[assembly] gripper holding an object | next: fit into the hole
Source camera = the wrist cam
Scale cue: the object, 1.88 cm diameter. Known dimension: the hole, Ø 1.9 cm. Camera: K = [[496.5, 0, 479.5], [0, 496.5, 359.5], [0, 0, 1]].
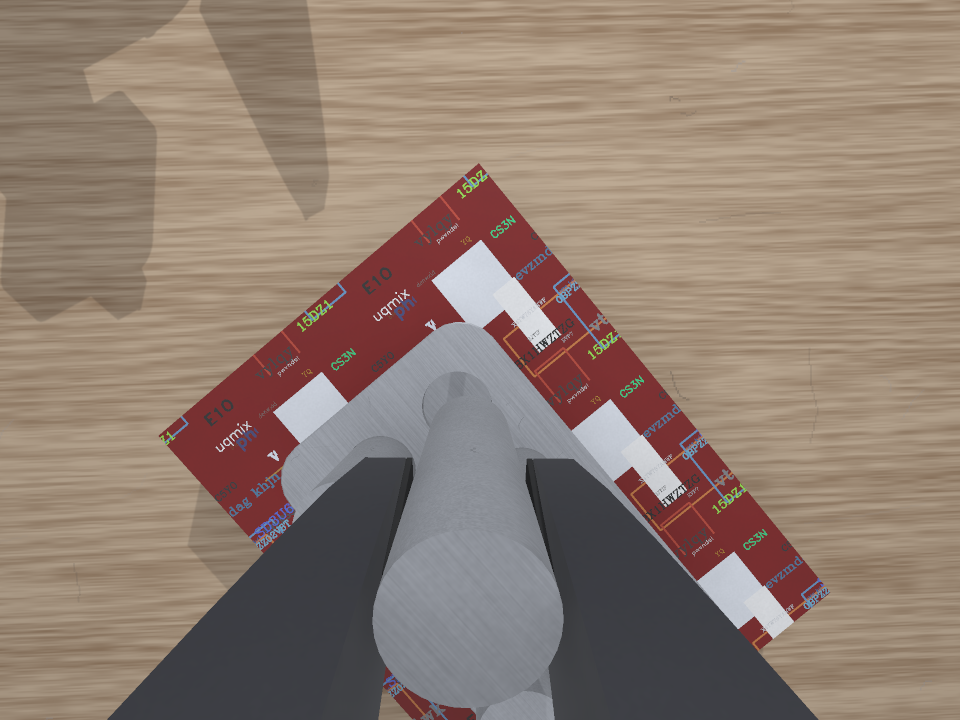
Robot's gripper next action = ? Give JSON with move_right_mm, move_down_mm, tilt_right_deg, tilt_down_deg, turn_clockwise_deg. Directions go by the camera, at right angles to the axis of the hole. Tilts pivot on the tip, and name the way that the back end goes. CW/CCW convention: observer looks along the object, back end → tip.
{"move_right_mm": -3.4, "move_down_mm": -4.1, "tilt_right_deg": 0, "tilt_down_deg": -3, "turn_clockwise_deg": 0}

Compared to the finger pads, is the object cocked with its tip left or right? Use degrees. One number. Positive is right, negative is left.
0

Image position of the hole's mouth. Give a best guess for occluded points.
[457, 406]

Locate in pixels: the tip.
[469, 434]

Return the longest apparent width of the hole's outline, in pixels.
70 px

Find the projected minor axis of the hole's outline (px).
69 px

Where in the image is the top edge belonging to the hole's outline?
[457, 371]

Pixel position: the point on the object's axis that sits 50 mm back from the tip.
[468, 531]

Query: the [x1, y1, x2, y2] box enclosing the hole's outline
[422, 371, 492, 441]

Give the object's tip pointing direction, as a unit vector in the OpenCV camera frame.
[-0.02, -0.12, 0.99]

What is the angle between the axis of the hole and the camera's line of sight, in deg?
9°

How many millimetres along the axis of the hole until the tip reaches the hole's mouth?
Unclear from nearly end-on: roughly 5 to 20 mm. A look from the side would settle it.

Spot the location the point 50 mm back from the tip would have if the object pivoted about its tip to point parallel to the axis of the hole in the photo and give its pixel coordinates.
[468, 509]

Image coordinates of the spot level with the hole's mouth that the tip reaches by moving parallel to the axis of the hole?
[469, 421]

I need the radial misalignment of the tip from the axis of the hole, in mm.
5 mm
